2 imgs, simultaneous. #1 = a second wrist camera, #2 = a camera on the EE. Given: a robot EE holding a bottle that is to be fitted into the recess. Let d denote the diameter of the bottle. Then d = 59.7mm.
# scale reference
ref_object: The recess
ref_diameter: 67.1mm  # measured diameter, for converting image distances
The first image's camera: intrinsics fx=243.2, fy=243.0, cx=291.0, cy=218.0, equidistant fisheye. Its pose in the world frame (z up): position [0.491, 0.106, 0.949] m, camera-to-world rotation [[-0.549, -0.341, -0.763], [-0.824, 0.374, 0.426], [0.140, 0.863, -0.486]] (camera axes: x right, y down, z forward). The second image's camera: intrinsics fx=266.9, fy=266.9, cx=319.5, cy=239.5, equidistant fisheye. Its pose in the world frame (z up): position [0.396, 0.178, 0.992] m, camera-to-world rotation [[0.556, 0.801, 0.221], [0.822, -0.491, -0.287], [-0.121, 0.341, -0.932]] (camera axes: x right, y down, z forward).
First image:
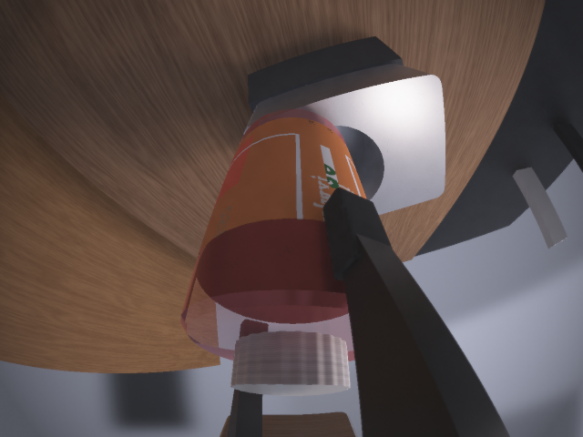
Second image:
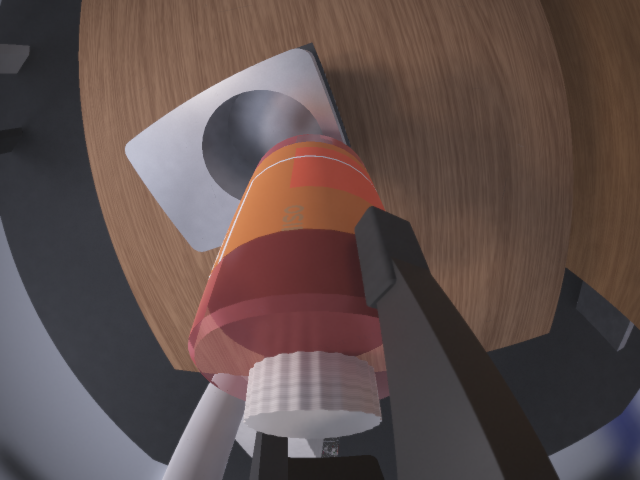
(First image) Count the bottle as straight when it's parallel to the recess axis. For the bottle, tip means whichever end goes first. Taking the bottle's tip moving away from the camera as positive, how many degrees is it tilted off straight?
-2°

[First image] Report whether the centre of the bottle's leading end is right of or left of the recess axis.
left

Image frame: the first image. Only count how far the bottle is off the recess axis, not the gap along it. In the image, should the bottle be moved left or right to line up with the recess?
Right

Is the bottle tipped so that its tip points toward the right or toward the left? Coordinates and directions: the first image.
Its tip points toward the right.

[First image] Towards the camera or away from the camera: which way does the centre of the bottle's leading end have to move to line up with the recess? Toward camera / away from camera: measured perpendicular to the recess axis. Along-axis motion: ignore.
away

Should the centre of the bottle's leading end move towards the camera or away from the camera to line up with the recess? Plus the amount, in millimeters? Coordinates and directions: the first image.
22.3 mm away
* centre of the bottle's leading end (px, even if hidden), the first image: [292, 159]
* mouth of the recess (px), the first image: [333, 176]
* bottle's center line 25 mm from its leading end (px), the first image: [292, 186]
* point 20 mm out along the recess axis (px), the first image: [339, 194]
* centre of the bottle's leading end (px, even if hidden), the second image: [310, 189]
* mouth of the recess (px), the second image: [261, 152]
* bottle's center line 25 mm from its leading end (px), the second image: [310, 215]
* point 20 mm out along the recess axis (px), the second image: [253, 168]
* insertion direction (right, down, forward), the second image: [0.00, -0.64, 0.76]
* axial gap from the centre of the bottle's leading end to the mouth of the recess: 11.1 mm
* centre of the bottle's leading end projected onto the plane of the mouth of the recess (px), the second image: [311, 179]
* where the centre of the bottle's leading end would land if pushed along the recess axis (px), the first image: [292, 151]
